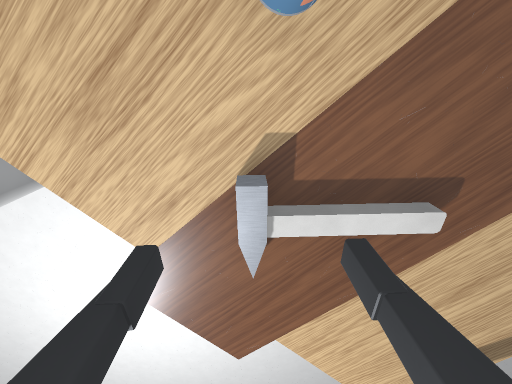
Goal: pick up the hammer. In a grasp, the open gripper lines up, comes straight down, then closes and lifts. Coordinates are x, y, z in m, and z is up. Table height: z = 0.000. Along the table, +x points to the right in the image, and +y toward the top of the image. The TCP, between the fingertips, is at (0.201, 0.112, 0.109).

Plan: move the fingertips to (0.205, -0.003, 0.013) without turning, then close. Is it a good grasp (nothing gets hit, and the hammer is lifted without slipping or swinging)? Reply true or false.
false

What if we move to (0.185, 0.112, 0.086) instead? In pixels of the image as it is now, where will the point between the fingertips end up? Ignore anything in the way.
(222, 226)

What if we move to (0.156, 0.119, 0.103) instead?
(154, 236)

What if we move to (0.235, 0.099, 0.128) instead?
(338, 309)

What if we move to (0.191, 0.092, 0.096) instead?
(232, 267)
